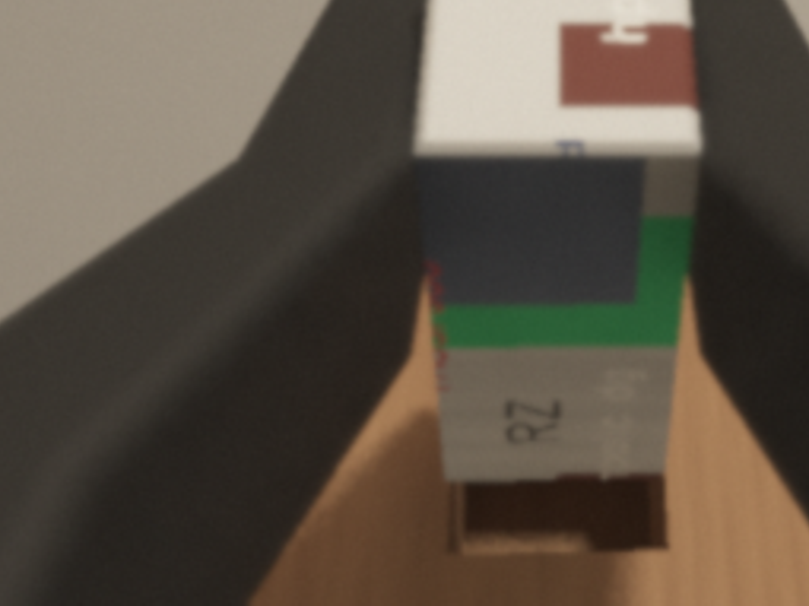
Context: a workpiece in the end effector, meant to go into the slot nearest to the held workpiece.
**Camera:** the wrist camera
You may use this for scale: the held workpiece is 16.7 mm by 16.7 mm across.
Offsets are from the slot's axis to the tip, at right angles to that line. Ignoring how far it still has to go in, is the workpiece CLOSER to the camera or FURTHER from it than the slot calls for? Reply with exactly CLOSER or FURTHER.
CLOSER

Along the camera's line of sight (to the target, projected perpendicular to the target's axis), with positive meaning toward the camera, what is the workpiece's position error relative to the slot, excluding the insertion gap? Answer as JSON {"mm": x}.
{"mm": 0.6}

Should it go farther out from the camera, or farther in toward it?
Farther out from the camera, 0.6 mm.
